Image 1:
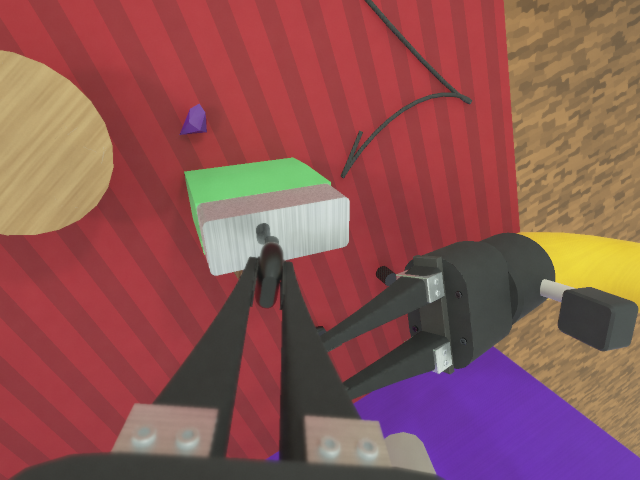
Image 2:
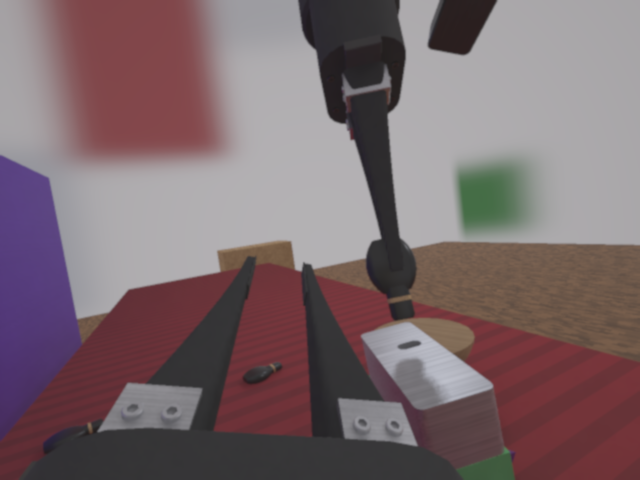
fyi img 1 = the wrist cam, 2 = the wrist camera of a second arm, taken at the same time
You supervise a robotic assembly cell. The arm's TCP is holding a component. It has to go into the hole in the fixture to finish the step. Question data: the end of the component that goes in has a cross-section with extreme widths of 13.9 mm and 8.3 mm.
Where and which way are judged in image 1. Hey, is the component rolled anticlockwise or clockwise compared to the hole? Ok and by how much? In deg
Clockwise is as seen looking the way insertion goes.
clockwise, 12°

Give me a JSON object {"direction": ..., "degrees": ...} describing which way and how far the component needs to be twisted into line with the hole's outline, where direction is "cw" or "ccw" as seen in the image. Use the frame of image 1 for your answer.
{"direction": "ccw", "degrees": 12}

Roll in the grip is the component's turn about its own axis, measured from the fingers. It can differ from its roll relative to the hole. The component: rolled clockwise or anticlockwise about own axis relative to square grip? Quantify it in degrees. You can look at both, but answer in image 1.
0°

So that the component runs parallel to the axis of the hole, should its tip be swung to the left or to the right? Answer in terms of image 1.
left
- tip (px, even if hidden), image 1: [270, 245]
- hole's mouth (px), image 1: [263, 233]
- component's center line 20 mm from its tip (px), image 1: [269, 261]
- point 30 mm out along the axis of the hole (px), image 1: [278, 257]
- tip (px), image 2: [404, 319]
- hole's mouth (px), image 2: [409, 344]
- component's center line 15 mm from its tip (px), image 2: [397, 293]
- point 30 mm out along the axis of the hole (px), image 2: [399, 296]
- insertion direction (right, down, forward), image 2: [0.22, 0.97, 0.08]
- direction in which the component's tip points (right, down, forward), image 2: [0.19, 0.96, -0.22]
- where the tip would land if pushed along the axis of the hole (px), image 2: [409, 344]
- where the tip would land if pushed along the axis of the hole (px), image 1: [263, 233]
